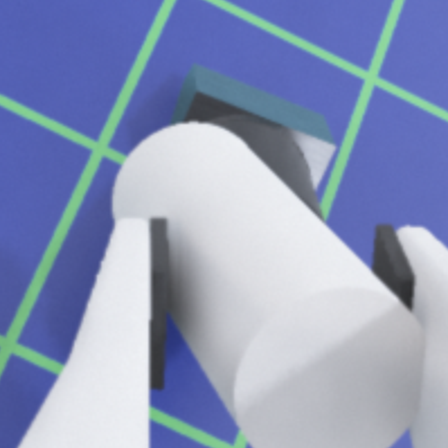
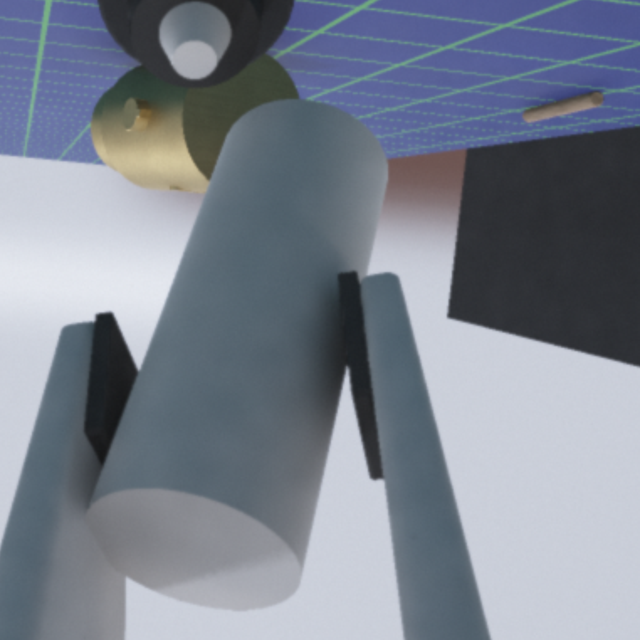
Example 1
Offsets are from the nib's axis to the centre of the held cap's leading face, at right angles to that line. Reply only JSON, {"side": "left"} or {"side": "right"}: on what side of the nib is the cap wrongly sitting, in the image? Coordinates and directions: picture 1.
{"side": "left"}
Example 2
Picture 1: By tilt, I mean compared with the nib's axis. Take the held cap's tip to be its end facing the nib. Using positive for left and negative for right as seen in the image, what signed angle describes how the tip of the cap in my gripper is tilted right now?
14°
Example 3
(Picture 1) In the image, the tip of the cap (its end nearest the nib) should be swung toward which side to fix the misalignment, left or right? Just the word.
right
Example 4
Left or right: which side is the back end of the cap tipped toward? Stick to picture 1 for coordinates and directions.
Right
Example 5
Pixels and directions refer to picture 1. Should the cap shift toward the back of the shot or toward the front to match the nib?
Toward the back
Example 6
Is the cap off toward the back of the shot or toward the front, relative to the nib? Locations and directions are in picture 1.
Toward the front
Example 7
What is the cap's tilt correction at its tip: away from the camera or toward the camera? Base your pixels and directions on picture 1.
The tip needs 3° away from the camera.
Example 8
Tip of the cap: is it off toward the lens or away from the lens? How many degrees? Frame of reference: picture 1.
Toward the lens, 3°
